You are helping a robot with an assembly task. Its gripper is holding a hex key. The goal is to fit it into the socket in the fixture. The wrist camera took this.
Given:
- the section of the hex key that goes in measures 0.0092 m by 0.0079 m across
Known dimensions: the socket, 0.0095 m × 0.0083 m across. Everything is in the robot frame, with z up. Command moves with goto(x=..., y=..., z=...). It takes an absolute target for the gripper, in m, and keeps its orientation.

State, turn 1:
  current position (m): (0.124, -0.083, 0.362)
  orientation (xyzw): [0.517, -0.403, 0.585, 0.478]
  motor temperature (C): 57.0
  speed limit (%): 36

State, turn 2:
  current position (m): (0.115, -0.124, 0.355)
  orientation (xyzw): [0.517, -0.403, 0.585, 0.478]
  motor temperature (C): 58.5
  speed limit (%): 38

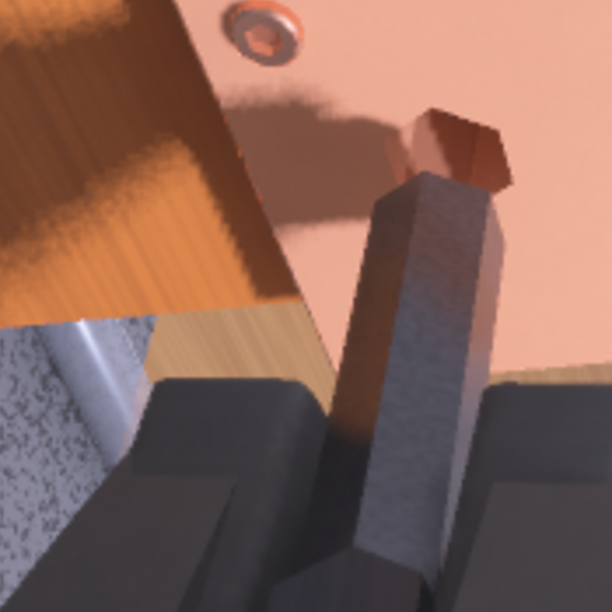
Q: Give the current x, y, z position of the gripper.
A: (0.115, -0.124, 0.355)

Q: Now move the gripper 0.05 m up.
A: goto(x=0.115, y=-0.124, z=0.405)

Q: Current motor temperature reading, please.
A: 58.5 C

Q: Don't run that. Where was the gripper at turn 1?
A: (0.124, -0.083, 0.362)
